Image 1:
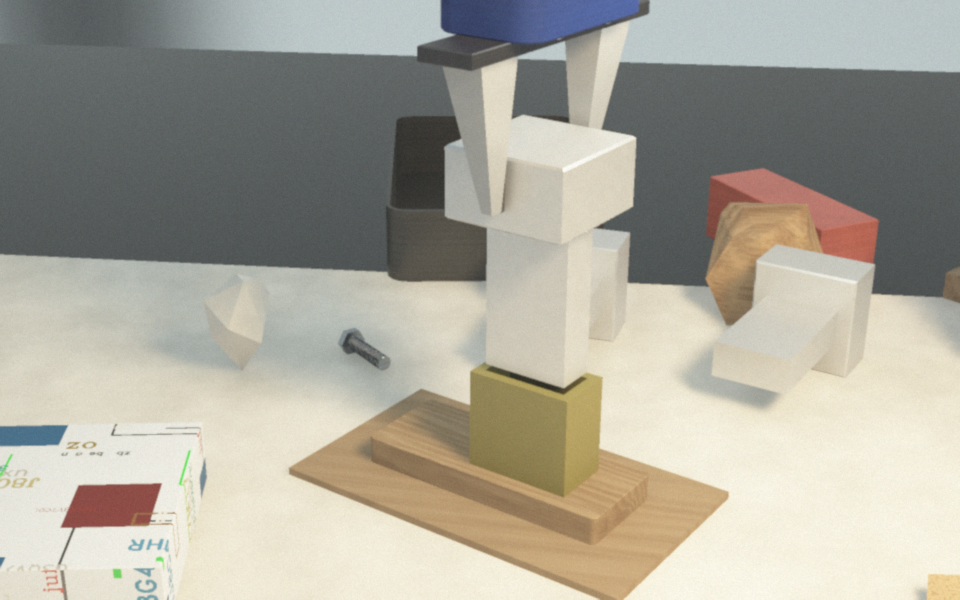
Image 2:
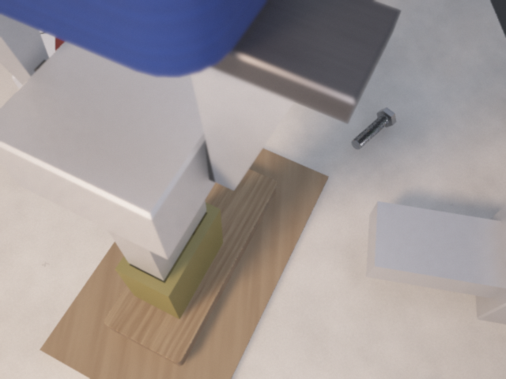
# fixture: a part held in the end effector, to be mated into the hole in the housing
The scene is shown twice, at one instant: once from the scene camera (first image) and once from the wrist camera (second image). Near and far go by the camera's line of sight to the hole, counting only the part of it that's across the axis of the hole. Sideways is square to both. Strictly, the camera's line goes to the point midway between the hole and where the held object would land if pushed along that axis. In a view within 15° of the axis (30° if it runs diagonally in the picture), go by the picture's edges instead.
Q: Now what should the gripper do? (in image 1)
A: It's lined up and straight, so slide it straight in.
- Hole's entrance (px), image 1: (536, 374)
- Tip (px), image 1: (536, 367)
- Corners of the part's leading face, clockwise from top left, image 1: (486, 363), (510, 348), (587, 371), (563, 388)
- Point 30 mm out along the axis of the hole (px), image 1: (537, 308)
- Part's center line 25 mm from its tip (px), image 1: (537, 313)
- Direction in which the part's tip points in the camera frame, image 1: [0.00, 0.92, 0.39]
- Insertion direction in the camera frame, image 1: [-0.01, 0.92, 0.39]
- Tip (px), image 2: (168, 235)
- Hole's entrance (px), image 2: (169, 238)
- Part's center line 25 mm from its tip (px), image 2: (160, 212)
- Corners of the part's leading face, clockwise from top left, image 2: (173, 194), (206, 210), (163, 280), (128, 262)
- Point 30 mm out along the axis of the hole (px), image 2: (160, 210)
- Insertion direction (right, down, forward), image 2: [-0.04, 0.47, 0.88]
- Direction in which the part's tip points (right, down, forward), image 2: [-0.04, 0.47, 0.88]
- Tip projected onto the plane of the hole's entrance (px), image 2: (169, 238)
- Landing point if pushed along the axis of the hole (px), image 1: (536, 374)
